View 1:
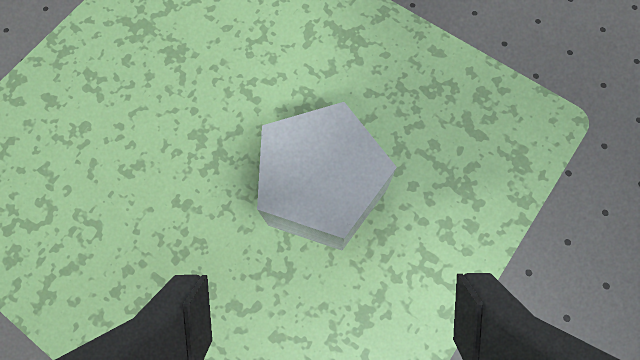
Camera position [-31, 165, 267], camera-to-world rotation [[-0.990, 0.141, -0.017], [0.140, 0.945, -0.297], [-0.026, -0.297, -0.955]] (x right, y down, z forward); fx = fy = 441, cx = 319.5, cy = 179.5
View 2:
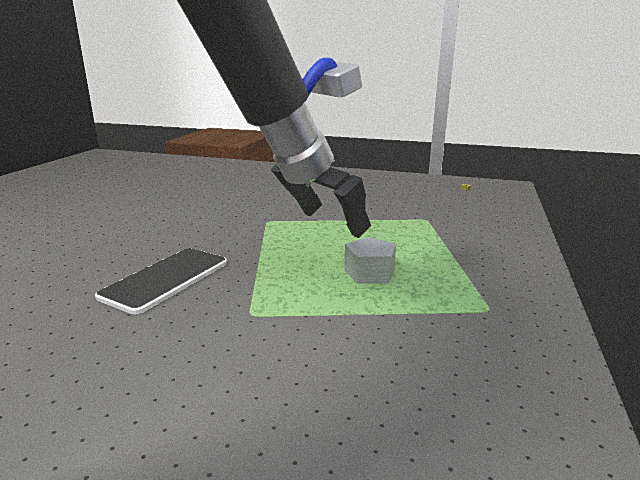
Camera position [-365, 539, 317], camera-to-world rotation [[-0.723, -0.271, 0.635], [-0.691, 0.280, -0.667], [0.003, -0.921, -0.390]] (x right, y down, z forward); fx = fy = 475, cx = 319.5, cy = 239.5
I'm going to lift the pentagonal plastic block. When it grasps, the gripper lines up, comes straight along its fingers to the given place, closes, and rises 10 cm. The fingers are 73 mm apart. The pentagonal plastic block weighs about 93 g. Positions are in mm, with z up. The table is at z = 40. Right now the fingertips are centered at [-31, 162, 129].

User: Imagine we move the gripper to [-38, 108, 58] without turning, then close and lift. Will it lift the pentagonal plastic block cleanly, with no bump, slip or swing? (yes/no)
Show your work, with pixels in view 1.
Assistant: Open fingertips: [253, 195] and [403, 193]
Their height above the table: 18 mm
Way in: clear.
The fingers overlap it by 27 mm from their tips.
Width at the pads: 62 mm
Once gripped, the pads press on it head-on.
Weight: about 93 g
Center of mass: [321, 178]
The pads can hold that.
Answer: yes
